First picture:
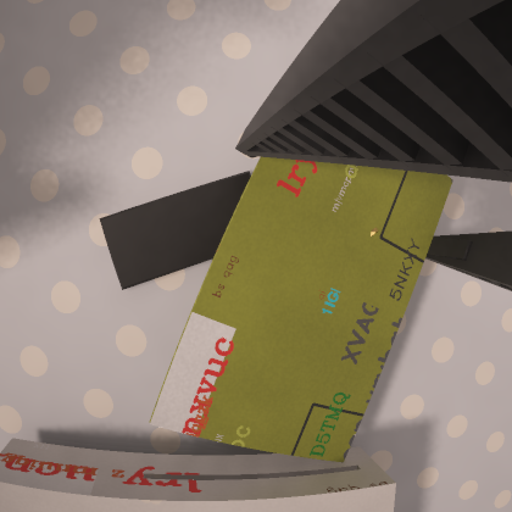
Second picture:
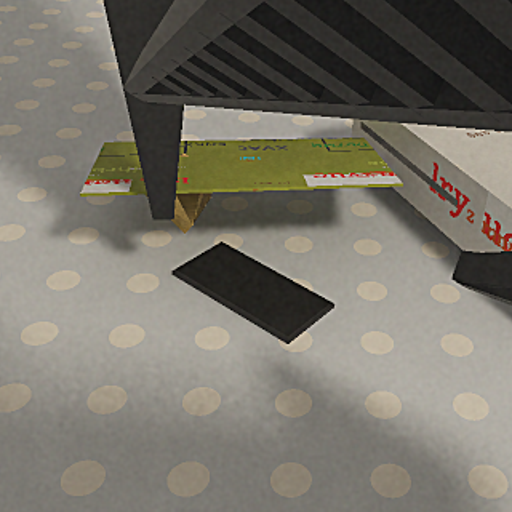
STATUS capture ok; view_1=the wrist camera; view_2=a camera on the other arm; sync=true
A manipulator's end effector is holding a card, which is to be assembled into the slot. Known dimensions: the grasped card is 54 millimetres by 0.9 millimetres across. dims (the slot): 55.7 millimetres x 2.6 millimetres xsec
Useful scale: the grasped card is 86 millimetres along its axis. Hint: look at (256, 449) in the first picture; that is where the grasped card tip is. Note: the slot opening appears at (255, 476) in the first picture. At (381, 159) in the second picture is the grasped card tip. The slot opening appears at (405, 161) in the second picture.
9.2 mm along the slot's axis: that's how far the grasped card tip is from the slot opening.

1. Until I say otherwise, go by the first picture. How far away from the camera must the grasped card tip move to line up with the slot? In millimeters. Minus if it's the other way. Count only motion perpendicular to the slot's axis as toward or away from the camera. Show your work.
The first picture: tip at (256, 449), slot at (255, 476)
The second picture: tip at (381, 159), slot at (405, 161)
Let g be the gap along the axis, d the offset away from the first picture's camera, and s the offset to the right in the first picture
s ≈ 0.4 mm
In the first picture it looks 6.8 mm out along the axis: 0.87 g + 0.49 d = 6.8
In the second picture it looks -2.1 mm across the axis (down is positive): 0.72 d - 0.69 s = -2.1
Solving: g = 9.2 mm, d = -2.5 mm
=> 2.5

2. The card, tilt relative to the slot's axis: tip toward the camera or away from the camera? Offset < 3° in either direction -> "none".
toward

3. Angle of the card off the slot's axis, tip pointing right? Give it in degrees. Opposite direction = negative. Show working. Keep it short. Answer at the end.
Tip at (256, 449)
50 mm back along its center line: (333, 259)
If it were straight, that would be at (262, 241)
The difference has a component of 73.6 px right
At about 4.32 px/mm, that's 73.6 / 4.32 = 17.0 mm
Its back end leans asin(17.0 / 50) = 20° that way, so its tip points left
=> -20

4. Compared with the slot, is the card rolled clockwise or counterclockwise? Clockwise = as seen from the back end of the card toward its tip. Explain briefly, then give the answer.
Across its tip, its midline runs from (155, 425) to (338, 461)
Matched to the slot, that would run from (153, 413) to (349, 472)
So it's rolled about 14° counterclockwise
=> counterclockwise

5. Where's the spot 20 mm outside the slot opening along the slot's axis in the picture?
(254, 404)

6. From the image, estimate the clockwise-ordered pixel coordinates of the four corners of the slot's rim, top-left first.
(143, 473), (357, 465), (361, 469), (143, 478)

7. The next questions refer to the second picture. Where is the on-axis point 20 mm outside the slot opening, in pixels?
(351, 173)

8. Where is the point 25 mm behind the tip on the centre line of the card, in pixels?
(302, 161)

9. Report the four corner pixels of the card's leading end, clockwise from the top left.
(365, 138), (402, 181), (402, 184), (365, 141)

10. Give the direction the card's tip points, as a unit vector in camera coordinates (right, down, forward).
[0.98, -0.03, 0.21]

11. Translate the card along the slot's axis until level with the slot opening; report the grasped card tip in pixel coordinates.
(406, 154)

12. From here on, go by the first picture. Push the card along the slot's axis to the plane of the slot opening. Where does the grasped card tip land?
(257, 481)

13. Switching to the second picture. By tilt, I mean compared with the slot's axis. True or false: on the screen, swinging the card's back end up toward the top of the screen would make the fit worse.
True

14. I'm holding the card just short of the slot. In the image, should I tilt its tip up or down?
Up

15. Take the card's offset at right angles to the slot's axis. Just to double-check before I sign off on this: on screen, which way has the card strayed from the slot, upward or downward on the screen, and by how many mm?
Upward, 2.2 mm

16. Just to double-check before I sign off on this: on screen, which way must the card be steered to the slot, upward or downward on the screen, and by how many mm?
Downward, 2.2 mm
